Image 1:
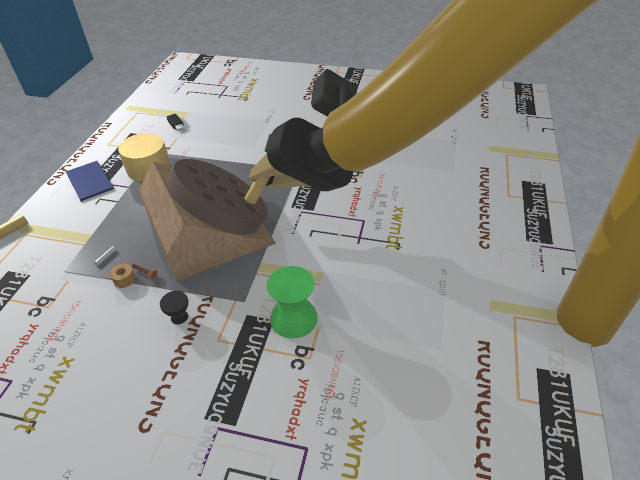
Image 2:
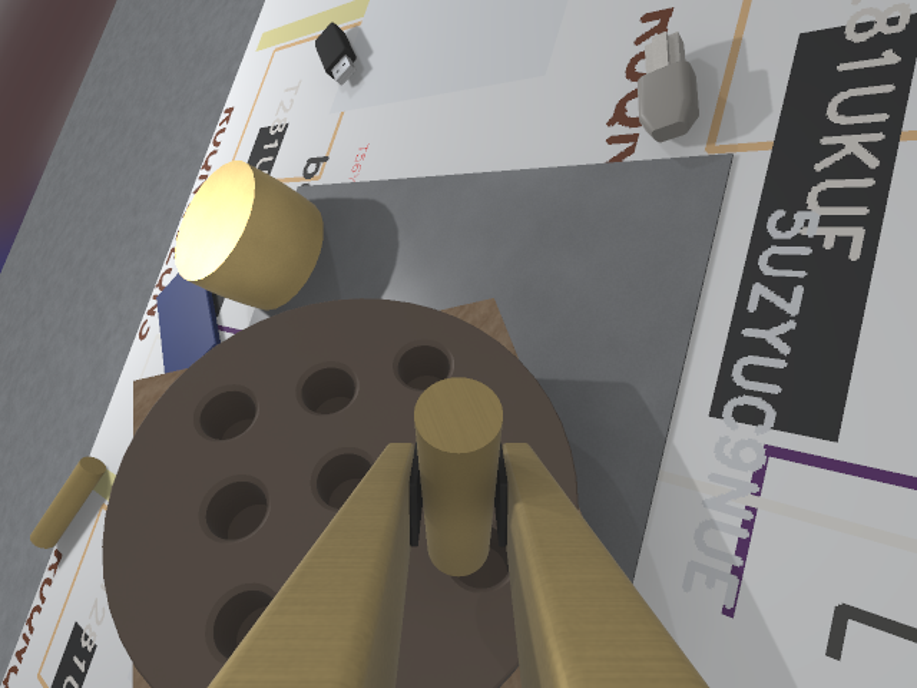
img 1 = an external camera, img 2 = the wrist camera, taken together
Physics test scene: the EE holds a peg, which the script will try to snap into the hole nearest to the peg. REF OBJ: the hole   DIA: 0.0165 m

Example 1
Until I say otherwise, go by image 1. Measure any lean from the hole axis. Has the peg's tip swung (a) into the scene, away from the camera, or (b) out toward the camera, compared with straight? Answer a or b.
b
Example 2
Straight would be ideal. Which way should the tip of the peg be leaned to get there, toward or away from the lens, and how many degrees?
Away from the lens, 4.6°
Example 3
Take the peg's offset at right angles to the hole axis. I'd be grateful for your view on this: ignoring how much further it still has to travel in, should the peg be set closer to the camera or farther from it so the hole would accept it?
farther
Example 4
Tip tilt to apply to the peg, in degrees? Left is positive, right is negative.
+1.8°
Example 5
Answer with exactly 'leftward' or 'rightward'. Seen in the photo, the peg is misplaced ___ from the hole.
leftward
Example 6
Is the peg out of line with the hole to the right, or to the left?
left
